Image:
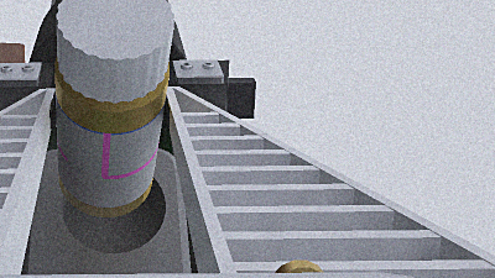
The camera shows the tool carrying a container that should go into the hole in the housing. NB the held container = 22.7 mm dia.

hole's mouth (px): (113, 204)
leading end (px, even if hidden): (105, 179)
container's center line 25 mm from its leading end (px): (109, 118)
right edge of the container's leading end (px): (143, 179)
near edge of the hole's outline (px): (115, 253)
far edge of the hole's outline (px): (112, 160)
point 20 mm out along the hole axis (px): (112, 161)
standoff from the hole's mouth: 10 mm
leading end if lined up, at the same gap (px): (113, 184)
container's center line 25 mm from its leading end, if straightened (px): (102, 119)

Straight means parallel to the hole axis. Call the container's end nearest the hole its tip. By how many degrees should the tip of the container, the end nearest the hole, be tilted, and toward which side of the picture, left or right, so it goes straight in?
3° to the right

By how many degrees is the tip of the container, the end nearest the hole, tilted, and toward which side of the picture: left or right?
3° to the left

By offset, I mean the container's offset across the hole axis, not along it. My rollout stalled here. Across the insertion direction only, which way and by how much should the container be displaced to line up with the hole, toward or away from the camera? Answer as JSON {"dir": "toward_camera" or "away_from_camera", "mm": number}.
{"dir": "toward_camera", "mm": 1}

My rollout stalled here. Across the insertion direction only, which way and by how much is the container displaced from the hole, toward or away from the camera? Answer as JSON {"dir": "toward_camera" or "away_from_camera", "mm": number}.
{"dir": "away_from_camera", "mm": 1}
